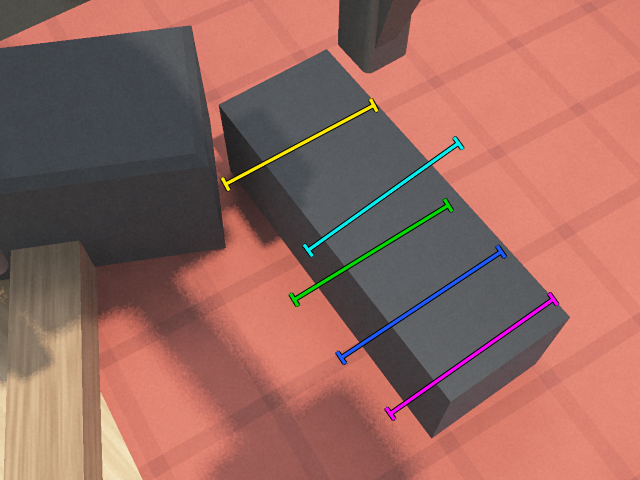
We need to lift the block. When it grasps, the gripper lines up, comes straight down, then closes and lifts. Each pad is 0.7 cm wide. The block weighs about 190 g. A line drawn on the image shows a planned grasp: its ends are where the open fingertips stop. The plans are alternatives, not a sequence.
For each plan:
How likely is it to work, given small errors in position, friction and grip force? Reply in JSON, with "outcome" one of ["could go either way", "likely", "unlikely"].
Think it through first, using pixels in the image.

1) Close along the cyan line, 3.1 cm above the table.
Open fingertips: [308, 250] and [458, 143]
Way in: clear.
The fingers overlap it by 0.8 cm from their tips.
Width at the pads: 4.4 cm
Once gripped, the pads press on it about 5° from head-on.
Weight: about 190 g
Center of mass: [376, 233], 0.5 cm horizontally from the middle of where it's gripped
The pads can hold that.
Answer: {"outcome": "likely"}

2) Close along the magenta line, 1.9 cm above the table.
Open fingertips: [390, 413] and [553, 299]
Way in: clear.
The fingers overlap it by 2.0 cm from their tips.
Width at the pads: 4.3 cm
Once gripped, the pads press on it head-on.
Weight: about 190 g
Center of mass: [376, 233], 5.1 cm horizontally from the middle of where it's gripped
The pads can hold that.
Answer: {"outcome": "likely"}
